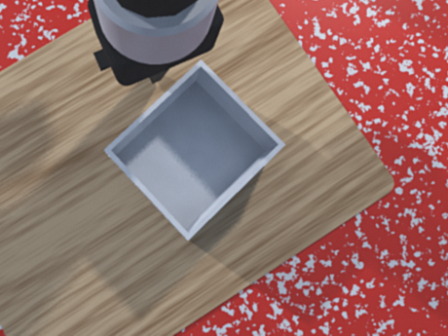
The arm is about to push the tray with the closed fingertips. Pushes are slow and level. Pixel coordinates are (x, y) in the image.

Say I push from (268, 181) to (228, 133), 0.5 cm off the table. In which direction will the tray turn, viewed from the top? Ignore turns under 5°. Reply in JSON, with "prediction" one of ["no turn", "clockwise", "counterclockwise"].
{"prediction": "counterclockwise"}
